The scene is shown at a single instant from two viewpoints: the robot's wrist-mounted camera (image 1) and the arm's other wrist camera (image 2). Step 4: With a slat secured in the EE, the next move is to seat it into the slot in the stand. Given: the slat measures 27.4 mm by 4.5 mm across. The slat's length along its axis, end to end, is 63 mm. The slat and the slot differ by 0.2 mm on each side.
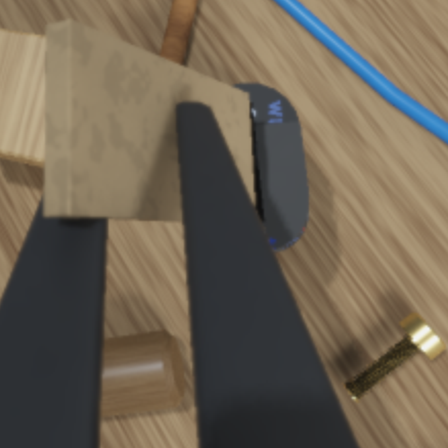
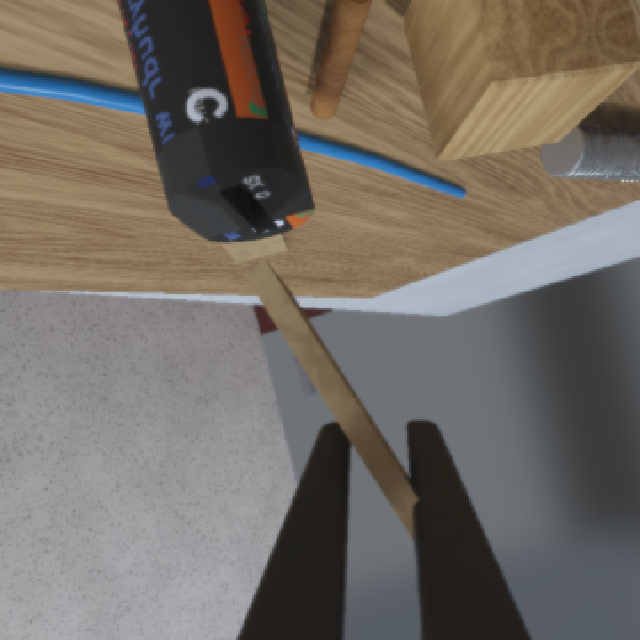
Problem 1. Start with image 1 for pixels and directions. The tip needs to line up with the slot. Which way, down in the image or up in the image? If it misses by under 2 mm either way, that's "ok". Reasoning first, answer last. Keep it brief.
Tip at (242, 158), slot at (247, 161)
Gap along the axis ≈ 14.3 mm
Pushed straight in, it lands at (248, 166)
Its miss has a component of 4.4 px down in the image
Scale that way ≈ 4.32 px/mm
Offset = 4.4 / 4.32 = 1.0 mm
=> ok
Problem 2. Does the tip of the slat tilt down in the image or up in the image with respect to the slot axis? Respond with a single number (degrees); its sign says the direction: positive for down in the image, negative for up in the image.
-1
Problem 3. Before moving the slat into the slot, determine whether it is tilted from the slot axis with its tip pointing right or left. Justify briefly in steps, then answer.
Tip at (242, 158)
50 mm back along its center line: (110, 128)
If it were straight, that would be at (213, 113)
The difference has a component of 106.4 px left
At about 6.56 px/mm, that's 106.4 / 6.56 = 16.2 mm
Its tail end leans asin(16.2 / 50) = 19° that way, so its tip points right
=> right
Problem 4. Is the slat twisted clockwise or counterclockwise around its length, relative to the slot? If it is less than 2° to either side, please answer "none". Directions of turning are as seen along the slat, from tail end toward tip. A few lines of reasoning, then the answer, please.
Across its tip, its midline runs from (239, 95) to (246, 224)
Matched to the slot, that would run from (236, 95) to (249, 223)
So it's rolled about 3° clockwise
=> clockwise
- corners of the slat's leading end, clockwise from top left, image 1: (229, 96), (249, 93), (256, 223), (236, 224)
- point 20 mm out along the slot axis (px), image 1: (240, 149)
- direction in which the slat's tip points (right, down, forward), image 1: [0.55, 0.17, 0.81]
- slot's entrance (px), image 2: (251, 211)
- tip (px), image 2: (268, 281)
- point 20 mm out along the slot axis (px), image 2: (276, 310)
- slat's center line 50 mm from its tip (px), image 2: (407, 499)
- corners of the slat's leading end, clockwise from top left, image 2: (241, 271), (263, 257), (289, 288), (271, 300)
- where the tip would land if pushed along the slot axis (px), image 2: (250, 209)
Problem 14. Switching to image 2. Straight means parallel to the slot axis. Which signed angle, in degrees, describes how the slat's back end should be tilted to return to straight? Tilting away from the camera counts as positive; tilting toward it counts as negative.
+4°
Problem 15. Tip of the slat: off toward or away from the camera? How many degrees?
Away, 4°
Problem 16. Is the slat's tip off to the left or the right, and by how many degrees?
The left, 19°
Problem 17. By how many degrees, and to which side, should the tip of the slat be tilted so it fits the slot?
19° to the right
